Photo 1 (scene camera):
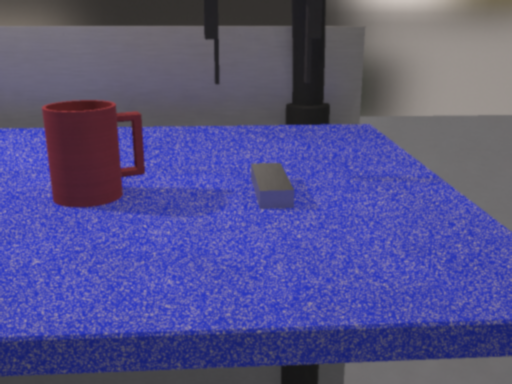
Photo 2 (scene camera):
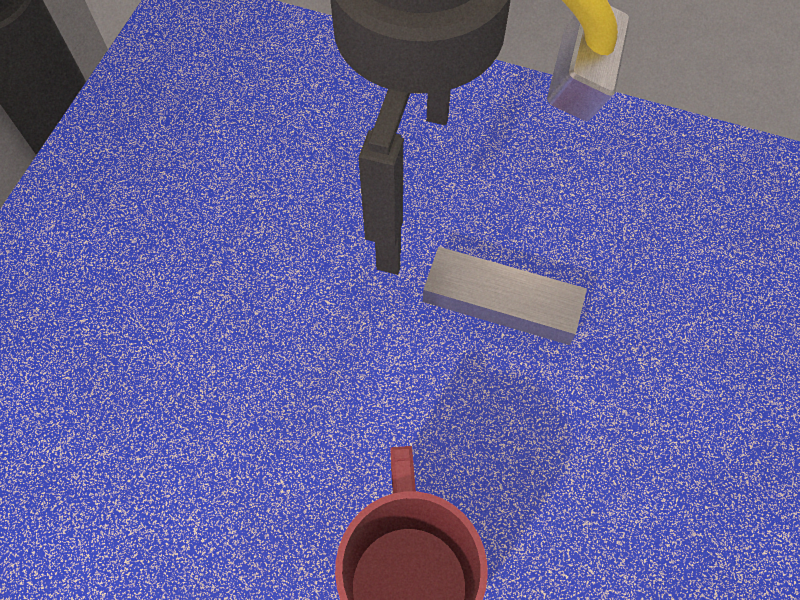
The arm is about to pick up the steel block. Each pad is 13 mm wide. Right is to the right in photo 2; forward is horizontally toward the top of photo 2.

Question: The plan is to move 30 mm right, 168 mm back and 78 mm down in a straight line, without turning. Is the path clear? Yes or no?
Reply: No
